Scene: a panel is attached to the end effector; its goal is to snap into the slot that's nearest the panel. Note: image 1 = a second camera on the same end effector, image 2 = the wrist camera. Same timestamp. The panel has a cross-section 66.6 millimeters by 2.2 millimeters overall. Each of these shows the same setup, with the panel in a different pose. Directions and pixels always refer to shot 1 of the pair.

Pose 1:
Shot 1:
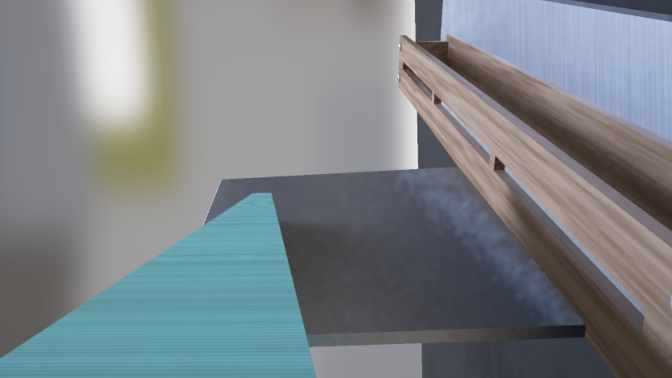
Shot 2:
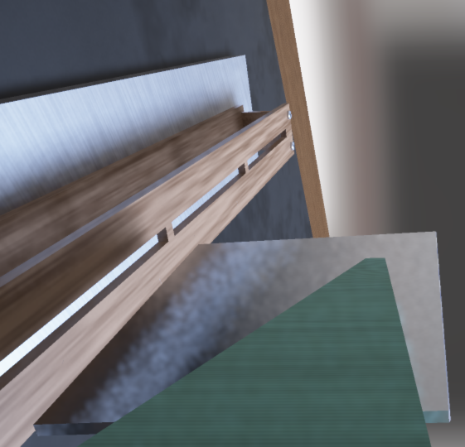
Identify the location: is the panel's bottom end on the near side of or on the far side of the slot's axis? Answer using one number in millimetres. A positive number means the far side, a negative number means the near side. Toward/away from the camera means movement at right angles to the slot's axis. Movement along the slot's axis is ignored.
-7
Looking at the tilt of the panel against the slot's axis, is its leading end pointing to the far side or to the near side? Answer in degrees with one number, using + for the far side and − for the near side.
-1
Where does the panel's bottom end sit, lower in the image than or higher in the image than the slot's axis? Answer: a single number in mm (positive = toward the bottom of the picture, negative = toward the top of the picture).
1
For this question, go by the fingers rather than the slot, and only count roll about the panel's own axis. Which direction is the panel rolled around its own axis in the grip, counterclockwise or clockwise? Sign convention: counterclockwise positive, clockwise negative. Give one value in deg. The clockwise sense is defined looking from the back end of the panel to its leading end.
1
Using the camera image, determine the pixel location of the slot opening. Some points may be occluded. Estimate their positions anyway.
[548, 219]
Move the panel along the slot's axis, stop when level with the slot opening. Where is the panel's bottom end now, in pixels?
[563, 226]

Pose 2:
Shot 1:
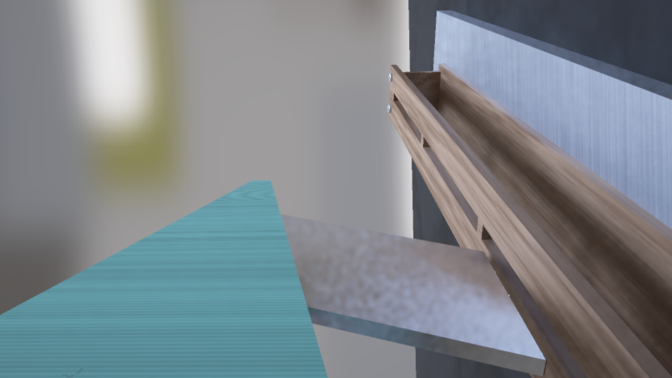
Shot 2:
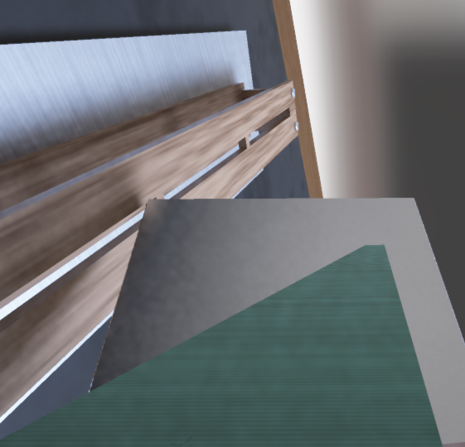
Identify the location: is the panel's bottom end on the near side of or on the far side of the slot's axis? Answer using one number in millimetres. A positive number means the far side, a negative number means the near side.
-7
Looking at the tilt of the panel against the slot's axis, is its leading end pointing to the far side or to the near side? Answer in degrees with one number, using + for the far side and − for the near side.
-8
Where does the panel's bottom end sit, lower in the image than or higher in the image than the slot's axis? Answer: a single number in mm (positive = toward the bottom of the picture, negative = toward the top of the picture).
-4
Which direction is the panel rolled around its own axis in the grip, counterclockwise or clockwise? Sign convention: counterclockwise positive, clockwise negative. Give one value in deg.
18
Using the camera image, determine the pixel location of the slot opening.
[536, 315]
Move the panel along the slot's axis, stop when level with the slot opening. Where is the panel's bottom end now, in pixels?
[549, 293]

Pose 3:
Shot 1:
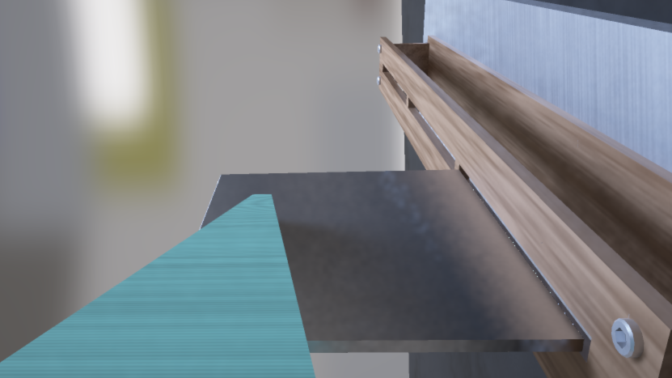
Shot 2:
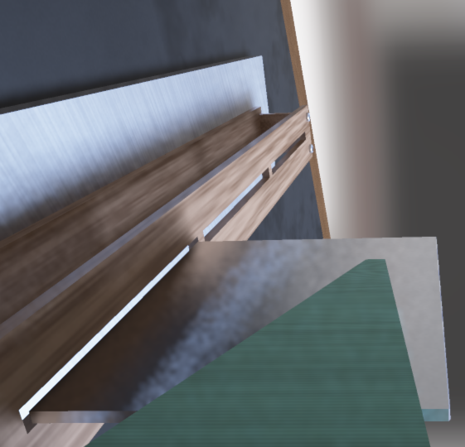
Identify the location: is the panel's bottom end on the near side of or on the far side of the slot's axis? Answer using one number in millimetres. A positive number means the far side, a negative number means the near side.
0
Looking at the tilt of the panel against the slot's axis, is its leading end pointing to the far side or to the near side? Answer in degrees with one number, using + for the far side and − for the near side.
0
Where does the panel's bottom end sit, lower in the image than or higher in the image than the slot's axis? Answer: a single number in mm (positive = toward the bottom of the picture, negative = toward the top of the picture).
0
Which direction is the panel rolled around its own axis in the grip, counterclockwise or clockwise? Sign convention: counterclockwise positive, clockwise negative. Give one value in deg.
0
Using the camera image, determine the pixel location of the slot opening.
[504, 234]
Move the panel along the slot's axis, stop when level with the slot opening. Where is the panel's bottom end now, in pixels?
[504, 234]
